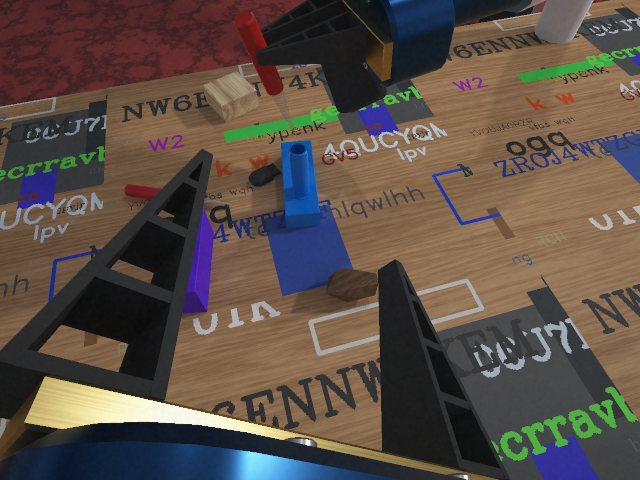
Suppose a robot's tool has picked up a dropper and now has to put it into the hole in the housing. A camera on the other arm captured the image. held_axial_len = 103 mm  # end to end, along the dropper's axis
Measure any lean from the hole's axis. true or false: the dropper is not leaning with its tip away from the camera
false

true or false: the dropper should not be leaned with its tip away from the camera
true

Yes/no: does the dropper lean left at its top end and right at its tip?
yes
